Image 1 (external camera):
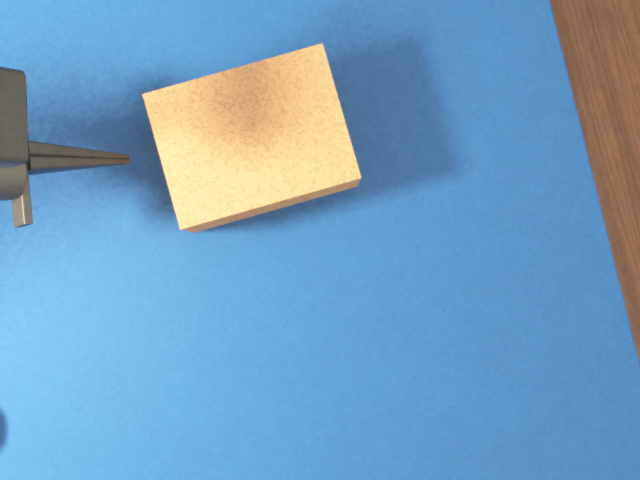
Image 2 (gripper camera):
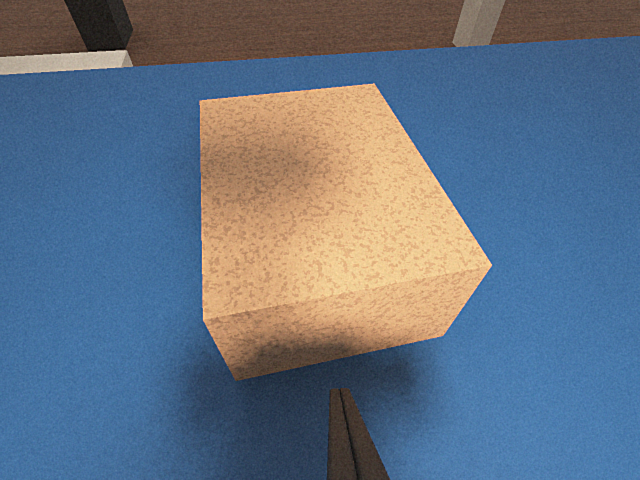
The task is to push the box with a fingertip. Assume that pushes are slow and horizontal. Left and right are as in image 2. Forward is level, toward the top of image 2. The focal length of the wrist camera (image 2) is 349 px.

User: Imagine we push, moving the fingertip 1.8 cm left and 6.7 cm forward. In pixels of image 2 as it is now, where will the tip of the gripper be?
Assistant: [293, 237]

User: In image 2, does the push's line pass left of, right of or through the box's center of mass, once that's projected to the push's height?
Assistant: Left of it

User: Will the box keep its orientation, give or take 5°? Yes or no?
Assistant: No

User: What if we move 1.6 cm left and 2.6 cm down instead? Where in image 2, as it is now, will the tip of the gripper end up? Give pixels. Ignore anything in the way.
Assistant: [294, 412]

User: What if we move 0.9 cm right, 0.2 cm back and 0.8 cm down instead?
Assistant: [364, 404]

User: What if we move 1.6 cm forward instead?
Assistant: [337, 348]
